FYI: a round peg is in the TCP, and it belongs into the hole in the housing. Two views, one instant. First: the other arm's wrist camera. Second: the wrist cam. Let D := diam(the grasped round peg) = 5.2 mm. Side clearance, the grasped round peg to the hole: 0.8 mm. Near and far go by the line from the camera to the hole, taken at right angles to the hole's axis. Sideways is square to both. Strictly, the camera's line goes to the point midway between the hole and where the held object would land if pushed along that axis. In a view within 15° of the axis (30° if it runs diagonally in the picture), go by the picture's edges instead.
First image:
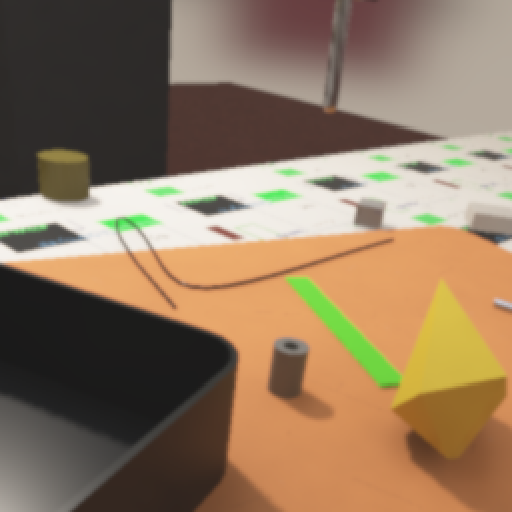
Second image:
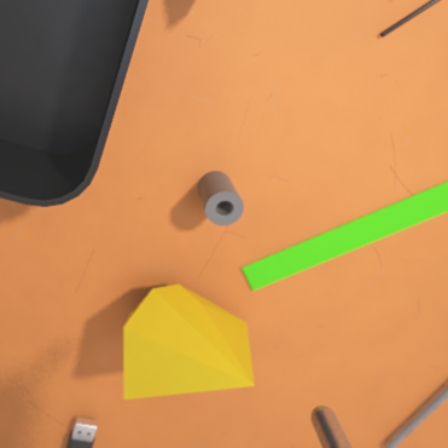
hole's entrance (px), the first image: [291, 345]
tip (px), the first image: [329, 112]
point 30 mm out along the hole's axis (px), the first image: [302, 278]
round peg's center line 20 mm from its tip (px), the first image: [338, 44]
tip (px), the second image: [319, 409]
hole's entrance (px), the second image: [224, 208]
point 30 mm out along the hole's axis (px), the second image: [243, 250]
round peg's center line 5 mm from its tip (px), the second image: [329, 431]
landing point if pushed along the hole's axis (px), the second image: [226, 207]
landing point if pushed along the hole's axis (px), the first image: [290, 344]
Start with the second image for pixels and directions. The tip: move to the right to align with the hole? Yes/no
no
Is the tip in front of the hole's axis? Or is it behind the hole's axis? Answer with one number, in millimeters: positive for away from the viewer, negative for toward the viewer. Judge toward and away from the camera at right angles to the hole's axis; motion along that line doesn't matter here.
0
